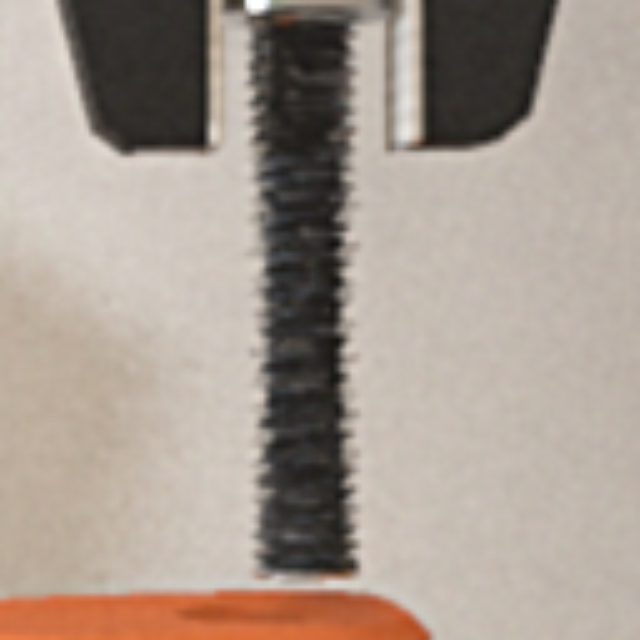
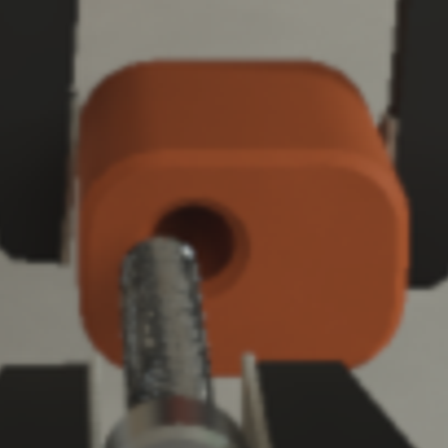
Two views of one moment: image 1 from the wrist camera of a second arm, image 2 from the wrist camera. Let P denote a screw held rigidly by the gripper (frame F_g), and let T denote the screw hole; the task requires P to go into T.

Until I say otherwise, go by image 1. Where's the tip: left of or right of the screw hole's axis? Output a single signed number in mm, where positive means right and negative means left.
+3.4
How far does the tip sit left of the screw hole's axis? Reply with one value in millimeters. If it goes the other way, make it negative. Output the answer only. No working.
-3.4
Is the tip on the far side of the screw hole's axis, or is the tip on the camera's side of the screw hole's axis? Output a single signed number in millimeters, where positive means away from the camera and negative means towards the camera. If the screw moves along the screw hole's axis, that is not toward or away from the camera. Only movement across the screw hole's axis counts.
+1.8
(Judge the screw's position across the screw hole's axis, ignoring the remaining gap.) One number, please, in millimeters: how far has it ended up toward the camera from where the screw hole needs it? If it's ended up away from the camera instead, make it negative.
-1.8 mm
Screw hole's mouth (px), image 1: (257,612)
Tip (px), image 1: (305,575)
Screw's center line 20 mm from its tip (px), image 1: (303,286)
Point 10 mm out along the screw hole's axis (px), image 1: (256,468)
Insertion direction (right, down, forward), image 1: [0.02, 0.99, 0.13]
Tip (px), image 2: (158,271)
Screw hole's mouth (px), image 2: (193,249)
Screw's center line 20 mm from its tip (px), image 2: (166,362)
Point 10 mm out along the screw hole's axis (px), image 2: (198,291)
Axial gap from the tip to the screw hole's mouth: 2.3 mm
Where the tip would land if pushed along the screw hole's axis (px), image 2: (157,261)
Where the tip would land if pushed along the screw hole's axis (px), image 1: (306,608)
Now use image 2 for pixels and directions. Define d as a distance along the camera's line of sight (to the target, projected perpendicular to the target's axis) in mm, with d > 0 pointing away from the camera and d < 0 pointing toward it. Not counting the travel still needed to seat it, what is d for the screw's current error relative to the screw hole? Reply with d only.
0.9
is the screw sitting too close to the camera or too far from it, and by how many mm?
too far from the camera, 0.9 mm
